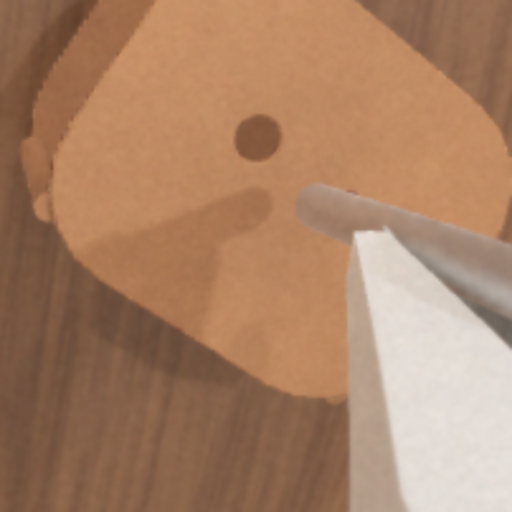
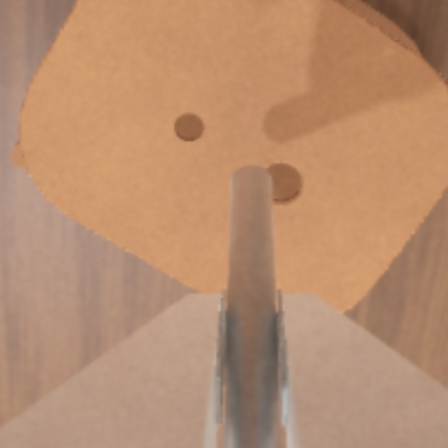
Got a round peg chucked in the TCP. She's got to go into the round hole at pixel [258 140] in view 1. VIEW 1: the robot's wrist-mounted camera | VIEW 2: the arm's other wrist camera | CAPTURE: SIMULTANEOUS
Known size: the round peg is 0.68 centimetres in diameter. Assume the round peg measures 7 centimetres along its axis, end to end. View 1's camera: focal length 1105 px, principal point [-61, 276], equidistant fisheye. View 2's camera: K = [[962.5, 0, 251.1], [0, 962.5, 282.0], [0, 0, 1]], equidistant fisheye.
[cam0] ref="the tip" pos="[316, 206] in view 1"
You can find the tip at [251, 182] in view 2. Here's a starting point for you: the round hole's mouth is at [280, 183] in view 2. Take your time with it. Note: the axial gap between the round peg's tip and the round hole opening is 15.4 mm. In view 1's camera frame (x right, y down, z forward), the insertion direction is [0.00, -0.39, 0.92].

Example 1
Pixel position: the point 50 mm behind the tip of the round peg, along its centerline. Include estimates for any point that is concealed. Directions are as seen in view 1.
[468, 264]
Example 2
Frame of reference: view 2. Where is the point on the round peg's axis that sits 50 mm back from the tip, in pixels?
[251, 396]
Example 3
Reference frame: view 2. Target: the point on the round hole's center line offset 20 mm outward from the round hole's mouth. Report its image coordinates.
[283, 223]
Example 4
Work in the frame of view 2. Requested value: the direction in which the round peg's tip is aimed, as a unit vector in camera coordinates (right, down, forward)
[0.00, -0.61, 0.79]
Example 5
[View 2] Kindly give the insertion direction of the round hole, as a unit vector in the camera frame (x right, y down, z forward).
[0.00, -0.43, 0.90]
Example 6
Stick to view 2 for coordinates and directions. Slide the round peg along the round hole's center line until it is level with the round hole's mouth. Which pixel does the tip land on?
[252, 154]
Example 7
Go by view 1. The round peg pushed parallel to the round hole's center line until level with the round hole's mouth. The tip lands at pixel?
[286, 174]
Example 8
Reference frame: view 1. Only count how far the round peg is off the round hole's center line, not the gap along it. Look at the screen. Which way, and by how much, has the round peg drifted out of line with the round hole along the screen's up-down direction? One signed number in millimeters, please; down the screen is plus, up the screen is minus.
+6 mm
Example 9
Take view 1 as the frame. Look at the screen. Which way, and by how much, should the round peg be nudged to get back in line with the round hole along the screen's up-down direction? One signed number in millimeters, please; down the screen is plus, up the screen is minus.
-6 mm
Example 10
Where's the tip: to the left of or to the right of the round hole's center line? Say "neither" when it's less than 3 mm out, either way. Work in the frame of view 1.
Right
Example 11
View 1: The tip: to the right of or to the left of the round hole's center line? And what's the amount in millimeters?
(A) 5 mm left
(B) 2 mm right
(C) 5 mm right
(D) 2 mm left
C
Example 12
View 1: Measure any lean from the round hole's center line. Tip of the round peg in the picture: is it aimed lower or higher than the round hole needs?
lower
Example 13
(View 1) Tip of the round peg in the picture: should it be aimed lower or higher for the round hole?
higher
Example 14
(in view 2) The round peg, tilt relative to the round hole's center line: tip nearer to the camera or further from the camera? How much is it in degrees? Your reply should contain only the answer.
Nearer, 13 degrees
